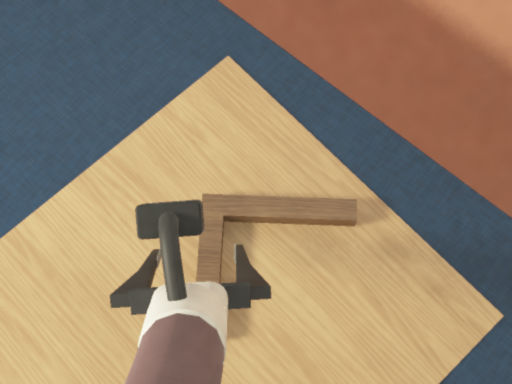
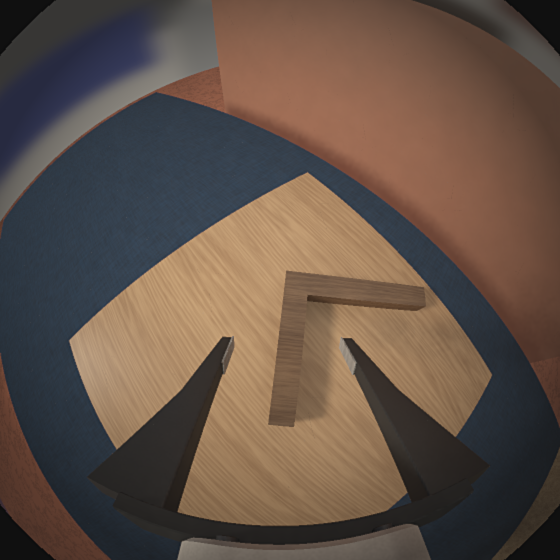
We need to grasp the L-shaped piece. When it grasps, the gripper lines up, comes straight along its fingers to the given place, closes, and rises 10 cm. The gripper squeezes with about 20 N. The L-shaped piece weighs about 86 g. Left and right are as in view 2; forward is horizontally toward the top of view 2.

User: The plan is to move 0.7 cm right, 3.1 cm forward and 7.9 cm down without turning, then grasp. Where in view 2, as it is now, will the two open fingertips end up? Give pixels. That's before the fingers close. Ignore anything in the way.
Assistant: (256, 321) and (323, 321)

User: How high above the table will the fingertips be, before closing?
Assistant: 0.5 cm

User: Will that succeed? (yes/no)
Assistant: yes
